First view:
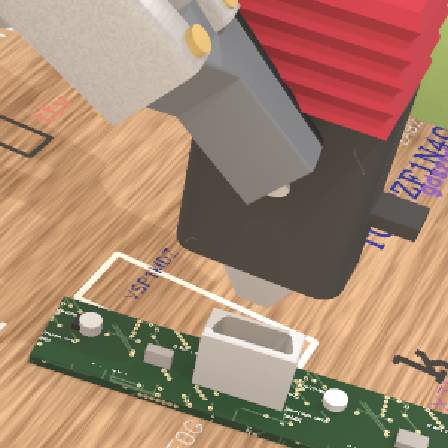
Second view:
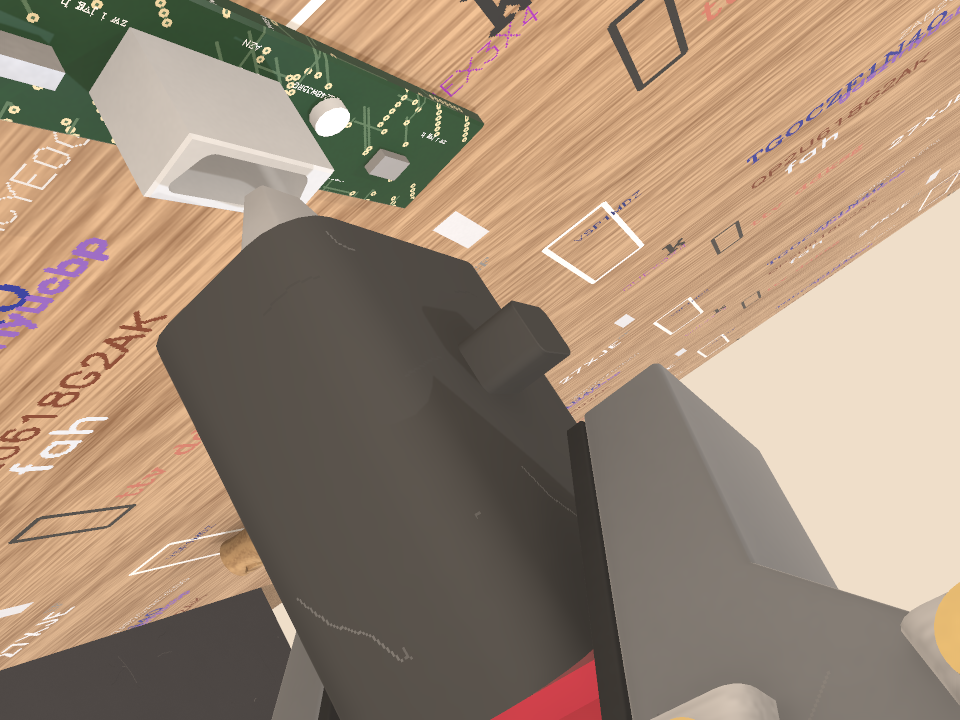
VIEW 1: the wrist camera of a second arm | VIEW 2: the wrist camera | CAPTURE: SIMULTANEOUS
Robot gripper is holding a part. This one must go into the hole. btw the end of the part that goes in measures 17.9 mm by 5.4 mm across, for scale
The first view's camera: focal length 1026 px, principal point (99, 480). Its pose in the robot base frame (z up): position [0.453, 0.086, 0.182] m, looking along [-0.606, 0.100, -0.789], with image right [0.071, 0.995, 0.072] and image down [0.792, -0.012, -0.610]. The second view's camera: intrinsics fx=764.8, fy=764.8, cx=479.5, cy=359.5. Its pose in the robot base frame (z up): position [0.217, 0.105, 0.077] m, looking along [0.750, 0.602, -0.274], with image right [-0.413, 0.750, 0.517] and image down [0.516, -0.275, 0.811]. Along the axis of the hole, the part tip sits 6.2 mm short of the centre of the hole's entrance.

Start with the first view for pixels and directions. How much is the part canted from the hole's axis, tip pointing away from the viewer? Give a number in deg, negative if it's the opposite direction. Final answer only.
0
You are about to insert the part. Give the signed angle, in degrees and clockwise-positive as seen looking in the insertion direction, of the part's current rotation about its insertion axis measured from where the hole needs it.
+7°
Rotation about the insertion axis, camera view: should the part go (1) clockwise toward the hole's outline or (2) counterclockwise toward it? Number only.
2
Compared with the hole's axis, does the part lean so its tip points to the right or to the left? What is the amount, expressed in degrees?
0°
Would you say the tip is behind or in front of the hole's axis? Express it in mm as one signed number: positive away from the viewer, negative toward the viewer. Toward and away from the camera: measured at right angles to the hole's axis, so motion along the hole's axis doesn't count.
4.2
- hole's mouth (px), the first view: (254, 333)
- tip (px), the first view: (254, 299)
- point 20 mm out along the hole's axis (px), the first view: (272, 265)
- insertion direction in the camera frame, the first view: [-0.07, 0.61, 0.79]
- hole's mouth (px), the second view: (248, 184)
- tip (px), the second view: (274, 198)
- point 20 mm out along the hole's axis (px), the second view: (324, 316)
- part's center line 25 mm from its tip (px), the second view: (380, 379)
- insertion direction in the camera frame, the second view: [-0.52, -0.81, 0.27]
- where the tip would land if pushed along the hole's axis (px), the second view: (250, 157)
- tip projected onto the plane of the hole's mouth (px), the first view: (249, 319)
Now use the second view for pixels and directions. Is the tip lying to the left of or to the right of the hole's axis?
right
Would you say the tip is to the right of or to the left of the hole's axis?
right
